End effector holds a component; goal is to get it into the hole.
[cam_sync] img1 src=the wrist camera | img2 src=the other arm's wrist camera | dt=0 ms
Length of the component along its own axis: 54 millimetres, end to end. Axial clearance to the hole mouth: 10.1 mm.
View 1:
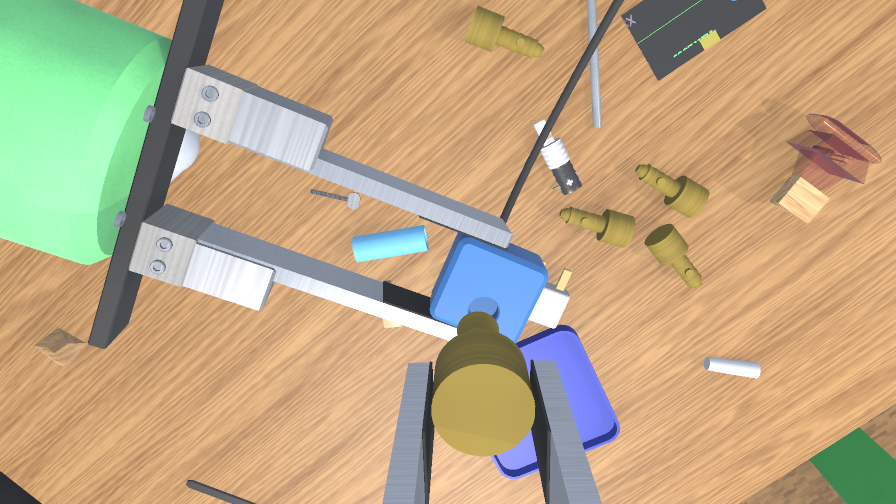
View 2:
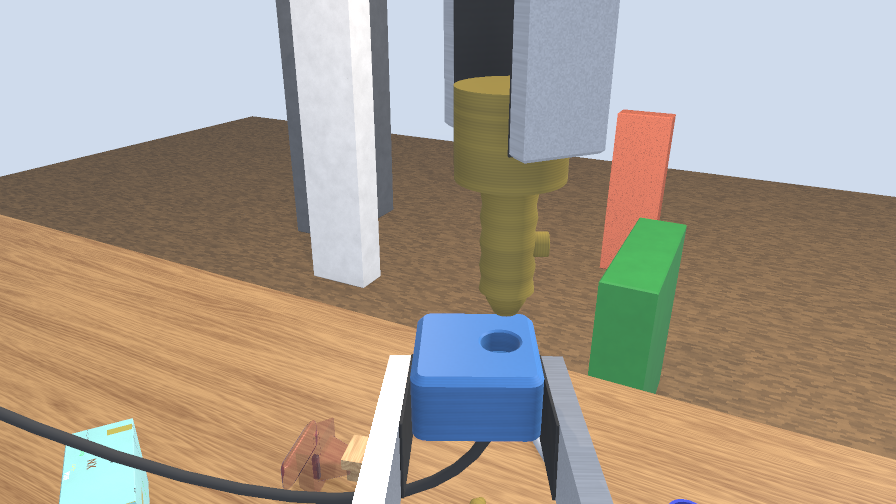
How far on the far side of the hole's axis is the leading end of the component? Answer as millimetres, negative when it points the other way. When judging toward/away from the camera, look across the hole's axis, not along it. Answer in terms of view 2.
-2
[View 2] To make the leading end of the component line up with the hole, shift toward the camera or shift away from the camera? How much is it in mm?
2 mm away
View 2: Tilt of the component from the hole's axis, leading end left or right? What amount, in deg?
0°
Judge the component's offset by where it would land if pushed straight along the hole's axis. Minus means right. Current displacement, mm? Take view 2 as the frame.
-1 mm
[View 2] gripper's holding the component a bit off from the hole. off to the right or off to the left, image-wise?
to the right
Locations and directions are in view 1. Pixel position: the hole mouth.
[483, 311]
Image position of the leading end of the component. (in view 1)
[477, 323]
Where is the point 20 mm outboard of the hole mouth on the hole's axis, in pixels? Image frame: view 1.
[486, 336]
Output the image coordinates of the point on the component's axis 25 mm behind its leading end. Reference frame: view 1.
[479, 357]
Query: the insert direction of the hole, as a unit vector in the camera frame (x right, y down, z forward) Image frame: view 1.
[0.01, -0.28, 0.96]
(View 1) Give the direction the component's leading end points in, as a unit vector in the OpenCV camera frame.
[0.02, -0.28, 0.96]
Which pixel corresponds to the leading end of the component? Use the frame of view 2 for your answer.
[505, 310]
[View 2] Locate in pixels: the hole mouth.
[500, 340]
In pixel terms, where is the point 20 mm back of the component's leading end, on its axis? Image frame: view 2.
[508, 235]
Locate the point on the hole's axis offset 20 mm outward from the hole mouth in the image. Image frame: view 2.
[502, 269]
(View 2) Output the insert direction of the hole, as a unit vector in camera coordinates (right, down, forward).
[0.01, 0.92, 0.40]
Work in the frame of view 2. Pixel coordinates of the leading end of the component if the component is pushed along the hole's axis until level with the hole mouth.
[504, 345]
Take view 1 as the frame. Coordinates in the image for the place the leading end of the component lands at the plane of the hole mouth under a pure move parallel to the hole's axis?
[476, 311]
